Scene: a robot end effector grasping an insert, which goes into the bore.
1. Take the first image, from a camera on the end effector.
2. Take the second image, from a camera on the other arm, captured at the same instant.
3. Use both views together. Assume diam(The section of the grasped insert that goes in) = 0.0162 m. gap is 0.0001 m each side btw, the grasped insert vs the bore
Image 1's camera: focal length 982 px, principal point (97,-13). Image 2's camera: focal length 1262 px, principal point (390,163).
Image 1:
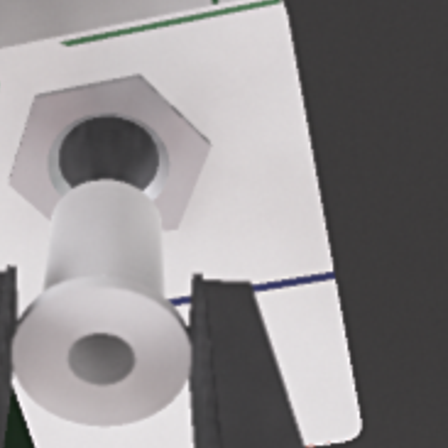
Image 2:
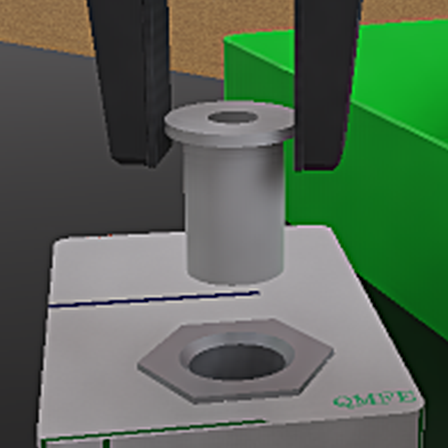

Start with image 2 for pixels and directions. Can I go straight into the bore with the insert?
Yes. It's lined up and straight, so slide it straight in.
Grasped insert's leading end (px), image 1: (106,227)
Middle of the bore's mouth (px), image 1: (108,165)
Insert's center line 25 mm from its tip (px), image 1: (101,353)
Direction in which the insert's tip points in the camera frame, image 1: [0.03, -0.39, 0.92]
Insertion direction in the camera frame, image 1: [0.03, -0.39, 0.92]
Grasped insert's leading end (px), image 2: (235,267)
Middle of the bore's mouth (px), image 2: (237,355)
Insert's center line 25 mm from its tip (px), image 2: (233,123)
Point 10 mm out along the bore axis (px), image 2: (236,300)
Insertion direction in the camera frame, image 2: [-0.02, 0.96, 0.28]
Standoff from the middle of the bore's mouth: 16.0 mm
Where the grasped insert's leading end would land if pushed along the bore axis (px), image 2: (237,355)
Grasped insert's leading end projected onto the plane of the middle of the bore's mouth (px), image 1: (108,165)
